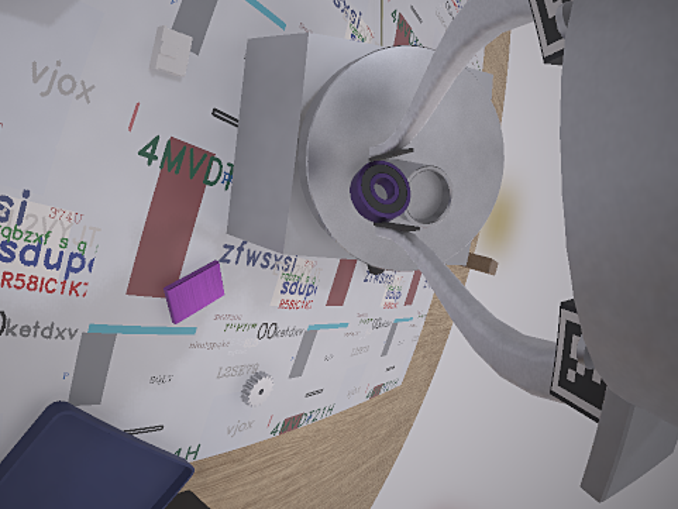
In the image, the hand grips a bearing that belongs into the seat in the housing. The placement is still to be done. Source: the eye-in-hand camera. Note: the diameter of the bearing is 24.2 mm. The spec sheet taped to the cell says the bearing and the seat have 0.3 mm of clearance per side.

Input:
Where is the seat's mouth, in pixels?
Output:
(428, 196)

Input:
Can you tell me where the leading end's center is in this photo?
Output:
(376, 194)

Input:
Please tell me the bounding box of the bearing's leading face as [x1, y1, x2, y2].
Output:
[349, 166, 402, 223]

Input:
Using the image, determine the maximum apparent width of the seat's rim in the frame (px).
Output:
53 px

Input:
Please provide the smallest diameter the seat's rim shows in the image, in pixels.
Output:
44 px

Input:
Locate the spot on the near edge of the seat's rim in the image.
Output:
(407, 189)

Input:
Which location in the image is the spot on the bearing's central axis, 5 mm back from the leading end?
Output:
(382, 190)

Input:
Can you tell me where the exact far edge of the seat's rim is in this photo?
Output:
(448, 204)

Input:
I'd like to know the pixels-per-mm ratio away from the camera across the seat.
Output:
1.8

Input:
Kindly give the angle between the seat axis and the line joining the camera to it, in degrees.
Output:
31°

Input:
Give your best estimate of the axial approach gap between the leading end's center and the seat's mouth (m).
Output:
0.0160 m

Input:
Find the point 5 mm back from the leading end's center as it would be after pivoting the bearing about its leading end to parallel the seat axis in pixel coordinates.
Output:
(381, 196)

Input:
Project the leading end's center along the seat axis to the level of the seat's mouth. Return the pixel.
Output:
(363, 189)

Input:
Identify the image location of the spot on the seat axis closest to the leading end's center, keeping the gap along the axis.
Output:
(446, 202)

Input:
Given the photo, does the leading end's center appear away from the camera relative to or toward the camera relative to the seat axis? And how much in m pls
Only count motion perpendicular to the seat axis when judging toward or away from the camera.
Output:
toward, 0.0335 m

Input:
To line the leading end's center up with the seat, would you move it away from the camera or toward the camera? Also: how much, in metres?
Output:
away, 0.0335 m

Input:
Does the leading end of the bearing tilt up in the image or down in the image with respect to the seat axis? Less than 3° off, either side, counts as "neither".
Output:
down

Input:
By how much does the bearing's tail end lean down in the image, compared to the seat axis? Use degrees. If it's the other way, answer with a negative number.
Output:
-28

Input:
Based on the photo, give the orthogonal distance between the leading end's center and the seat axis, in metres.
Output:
0.0342 m
